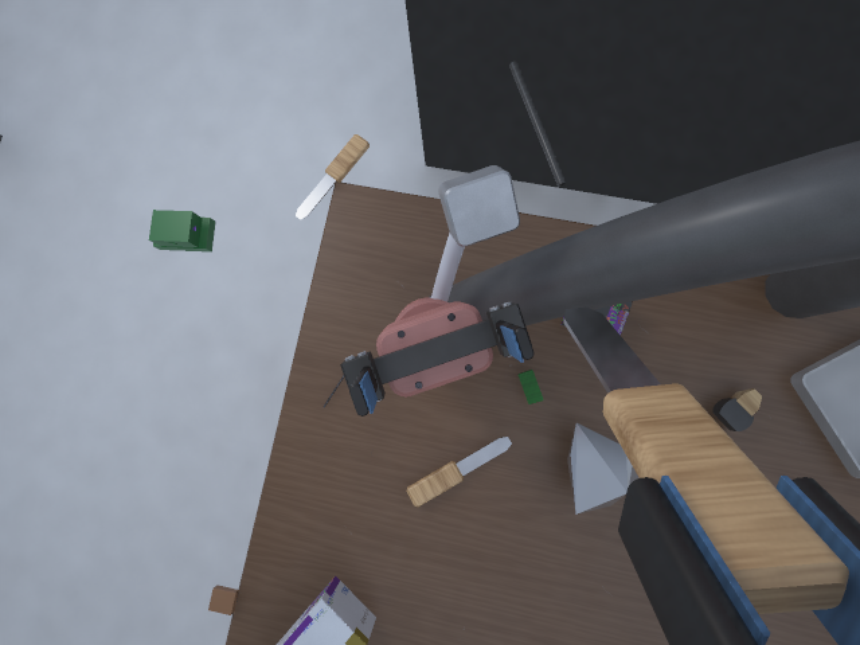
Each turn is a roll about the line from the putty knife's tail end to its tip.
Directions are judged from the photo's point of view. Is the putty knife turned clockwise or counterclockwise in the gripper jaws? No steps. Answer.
Counterclockwise
